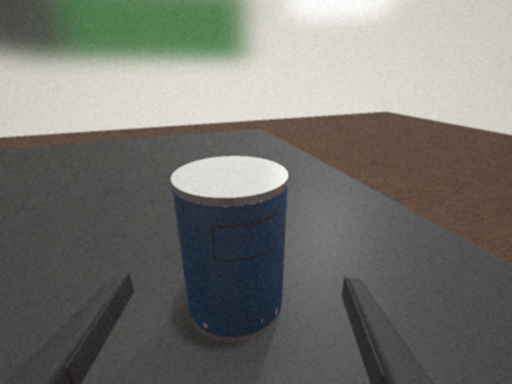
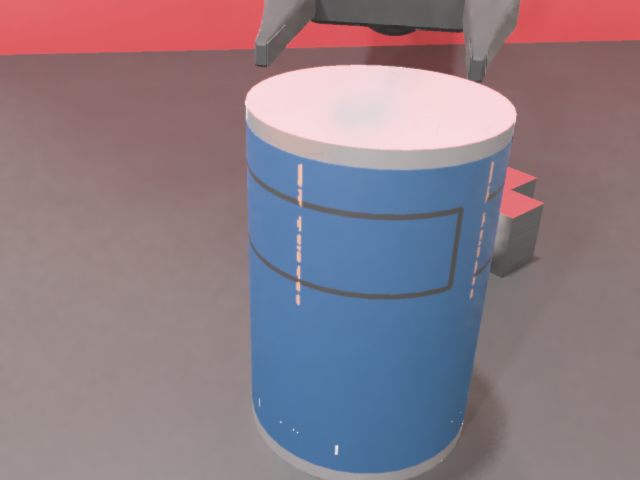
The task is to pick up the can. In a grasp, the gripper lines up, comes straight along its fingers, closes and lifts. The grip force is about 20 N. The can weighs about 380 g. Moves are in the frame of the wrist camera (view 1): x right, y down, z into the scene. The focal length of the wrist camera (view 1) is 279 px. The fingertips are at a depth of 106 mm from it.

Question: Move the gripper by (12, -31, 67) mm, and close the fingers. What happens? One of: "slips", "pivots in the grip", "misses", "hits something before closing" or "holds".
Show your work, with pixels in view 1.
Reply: Open fingertips: (198, 197) and (327, 198)
Their height above the table: 98 mm
Way in: a finger hits the can at (191, 218).
Answer: hits something before closing

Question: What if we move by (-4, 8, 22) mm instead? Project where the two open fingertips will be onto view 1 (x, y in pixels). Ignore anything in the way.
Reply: (144, 284) and (318, 288)

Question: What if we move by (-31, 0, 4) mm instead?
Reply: (58, 278) and (260, 282)

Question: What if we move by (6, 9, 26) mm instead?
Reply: (168, 282) and (338, 285)

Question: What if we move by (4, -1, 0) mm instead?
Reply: (142, 279) and (353, 283)
